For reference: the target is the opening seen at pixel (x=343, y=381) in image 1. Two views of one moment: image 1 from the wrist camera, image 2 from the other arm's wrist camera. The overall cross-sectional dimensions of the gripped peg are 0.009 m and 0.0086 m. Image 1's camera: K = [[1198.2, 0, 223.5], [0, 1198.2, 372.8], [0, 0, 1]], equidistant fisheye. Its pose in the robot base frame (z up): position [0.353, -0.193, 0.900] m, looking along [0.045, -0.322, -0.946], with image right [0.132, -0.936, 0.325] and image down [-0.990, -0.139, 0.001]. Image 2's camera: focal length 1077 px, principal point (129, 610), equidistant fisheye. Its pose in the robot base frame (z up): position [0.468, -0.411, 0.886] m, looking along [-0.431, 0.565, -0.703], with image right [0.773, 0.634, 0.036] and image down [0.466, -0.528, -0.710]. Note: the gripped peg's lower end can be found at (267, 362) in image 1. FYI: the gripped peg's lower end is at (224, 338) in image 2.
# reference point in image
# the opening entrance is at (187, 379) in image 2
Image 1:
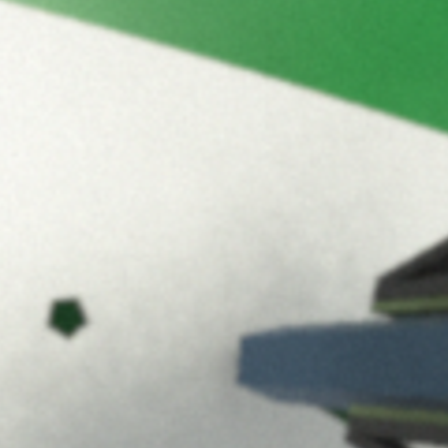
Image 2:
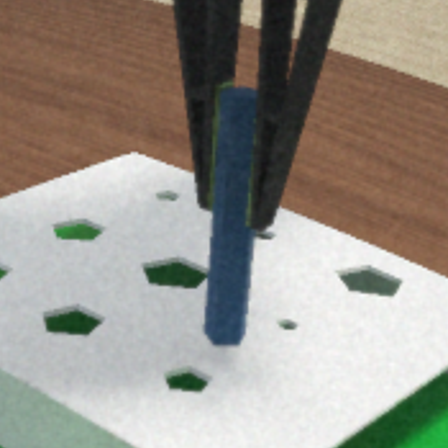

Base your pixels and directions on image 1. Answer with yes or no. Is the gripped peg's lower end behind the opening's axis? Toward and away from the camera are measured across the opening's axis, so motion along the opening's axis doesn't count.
no
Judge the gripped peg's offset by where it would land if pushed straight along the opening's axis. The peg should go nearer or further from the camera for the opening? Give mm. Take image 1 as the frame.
Further, 11.9 mm.
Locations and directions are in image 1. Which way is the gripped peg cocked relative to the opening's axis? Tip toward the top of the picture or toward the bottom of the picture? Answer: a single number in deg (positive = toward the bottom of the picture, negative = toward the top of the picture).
-1
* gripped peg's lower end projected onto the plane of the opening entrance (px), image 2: (222, 358)
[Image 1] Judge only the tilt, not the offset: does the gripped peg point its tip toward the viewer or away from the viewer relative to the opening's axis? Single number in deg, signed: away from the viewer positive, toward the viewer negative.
0
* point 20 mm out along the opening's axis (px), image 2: (194, 294)
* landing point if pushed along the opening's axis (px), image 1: (252, 363)
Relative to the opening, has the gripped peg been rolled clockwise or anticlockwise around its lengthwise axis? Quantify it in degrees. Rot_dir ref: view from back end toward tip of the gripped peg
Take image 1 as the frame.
7 degrees anticlockwise
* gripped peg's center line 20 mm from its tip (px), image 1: (339, 363)
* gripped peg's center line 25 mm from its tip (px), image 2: (234, 231)
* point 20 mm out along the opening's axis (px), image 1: (421, 382)
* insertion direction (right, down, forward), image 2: [-0.04, 0.71, 0.70]
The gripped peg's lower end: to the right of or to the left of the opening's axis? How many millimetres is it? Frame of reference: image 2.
7.1 mm right
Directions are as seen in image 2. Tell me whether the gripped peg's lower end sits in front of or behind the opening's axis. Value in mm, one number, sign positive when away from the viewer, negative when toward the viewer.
9.8
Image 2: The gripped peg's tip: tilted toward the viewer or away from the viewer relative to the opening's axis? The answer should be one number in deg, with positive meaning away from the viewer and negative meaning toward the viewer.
0
